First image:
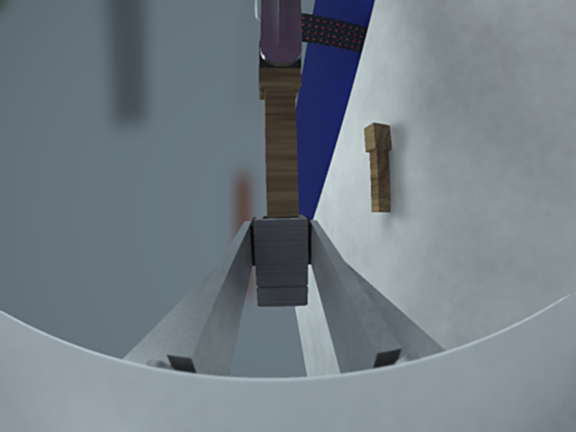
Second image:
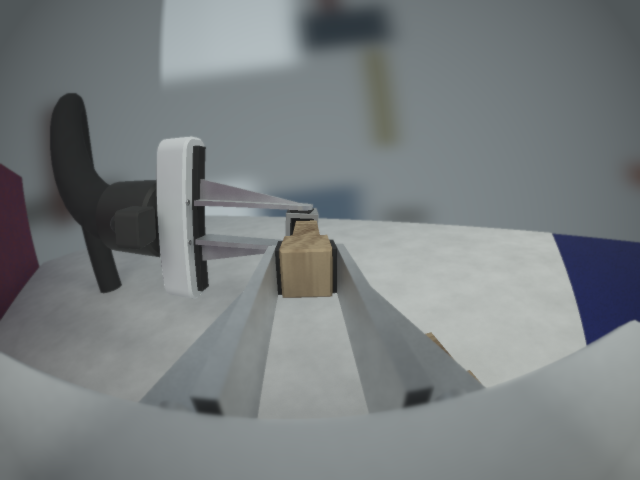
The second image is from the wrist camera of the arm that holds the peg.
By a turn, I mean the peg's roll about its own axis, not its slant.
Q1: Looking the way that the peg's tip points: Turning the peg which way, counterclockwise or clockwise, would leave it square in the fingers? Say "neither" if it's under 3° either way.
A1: neither
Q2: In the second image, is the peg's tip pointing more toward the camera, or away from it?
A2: away
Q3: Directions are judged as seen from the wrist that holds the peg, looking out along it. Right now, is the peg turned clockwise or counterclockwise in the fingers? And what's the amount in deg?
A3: 0°
